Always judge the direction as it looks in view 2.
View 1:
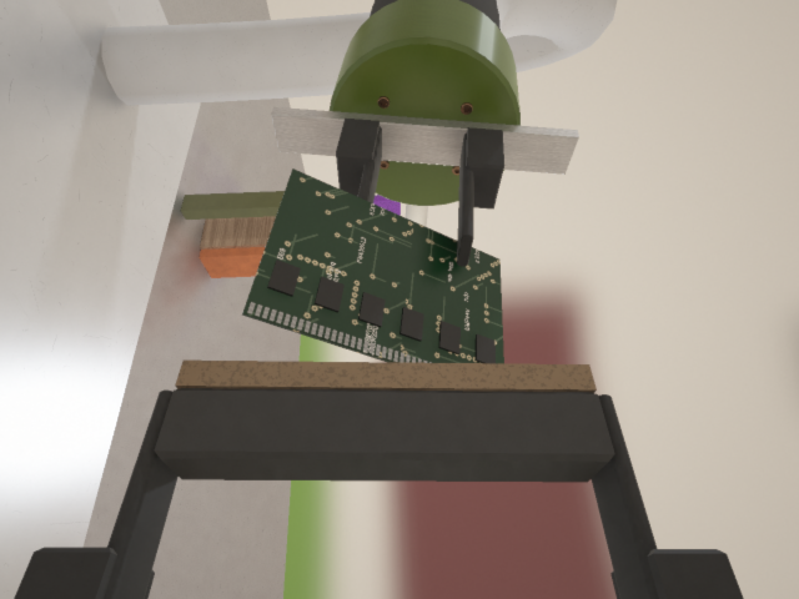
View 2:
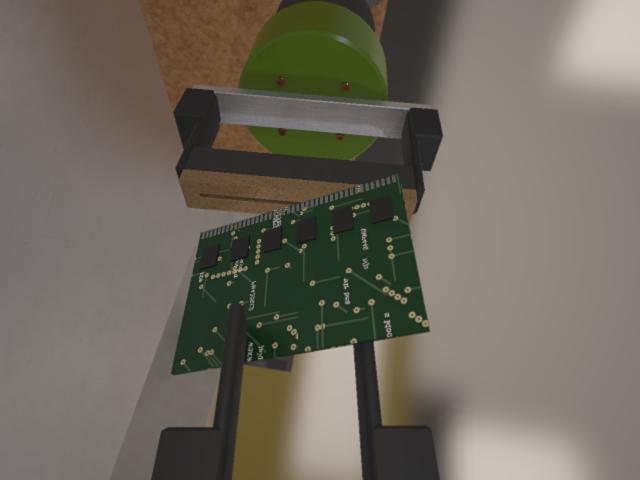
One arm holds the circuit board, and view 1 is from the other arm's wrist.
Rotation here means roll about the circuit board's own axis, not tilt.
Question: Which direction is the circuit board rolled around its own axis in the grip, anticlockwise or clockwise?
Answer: anticlockwise
